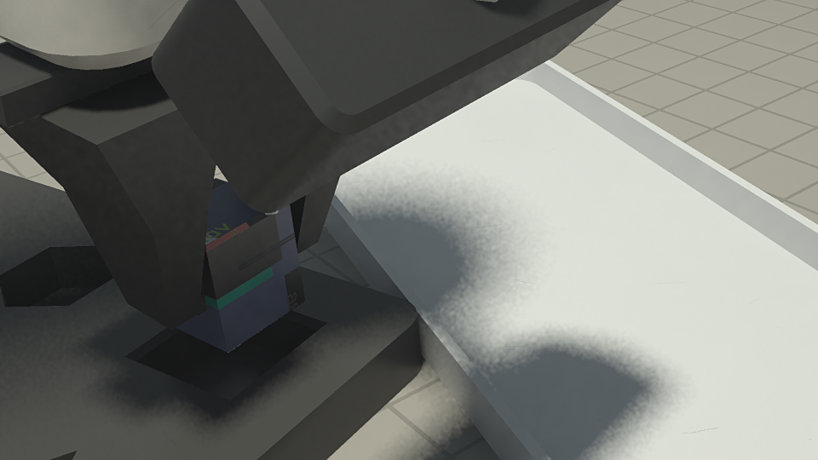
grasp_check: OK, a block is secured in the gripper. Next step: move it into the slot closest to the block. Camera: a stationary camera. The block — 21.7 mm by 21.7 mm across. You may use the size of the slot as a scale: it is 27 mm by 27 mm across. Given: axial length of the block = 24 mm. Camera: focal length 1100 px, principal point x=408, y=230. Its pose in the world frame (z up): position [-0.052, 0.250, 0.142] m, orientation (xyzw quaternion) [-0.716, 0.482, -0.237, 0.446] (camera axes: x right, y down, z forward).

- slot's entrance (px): x=226, y=339
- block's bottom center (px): x=232, y=313
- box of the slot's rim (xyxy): [134, 292, 317, 394]
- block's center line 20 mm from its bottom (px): x=215, y=229
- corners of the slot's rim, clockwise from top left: x=134, y=355, x=225, y=292, x=317, y=324, x=228, y=394
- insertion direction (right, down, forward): [0.09, 0.87, 0.49]
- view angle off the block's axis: 58°
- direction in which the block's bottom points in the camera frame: [0.09, 0.87, 0.49]
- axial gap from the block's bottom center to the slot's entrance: 6 mm
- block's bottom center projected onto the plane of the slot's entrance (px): x=236, y=335
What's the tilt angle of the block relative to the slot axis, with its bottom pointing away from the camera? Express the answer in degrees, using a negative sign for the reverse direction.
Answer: 0
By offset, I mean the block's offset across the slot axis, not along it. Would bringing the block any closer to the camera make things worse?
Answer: No
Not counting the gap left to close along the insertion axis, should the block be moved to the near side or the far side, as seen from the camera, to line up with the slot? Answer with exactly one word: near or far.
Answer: near
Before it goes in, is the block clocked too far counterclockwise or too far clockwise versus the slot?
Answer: clockwise
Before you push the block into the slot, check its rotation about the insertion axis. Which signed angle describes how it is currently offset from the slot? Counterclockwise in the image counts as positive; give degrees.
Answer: -4°
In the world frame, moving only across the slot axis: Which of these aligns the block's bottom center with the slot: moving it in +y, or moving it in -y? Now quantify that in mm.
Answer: +y, 1 mm
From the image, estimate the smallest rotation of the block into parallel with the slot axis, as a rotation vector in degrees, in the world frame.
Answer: [0, 0, 0]
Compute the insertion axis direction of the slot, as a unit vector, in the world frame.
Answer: [0.00, 0.00, -1.00]
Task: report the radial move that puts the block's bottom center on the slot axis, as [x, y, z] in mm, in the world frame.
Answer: [-2.0, 1.2, 0.0]
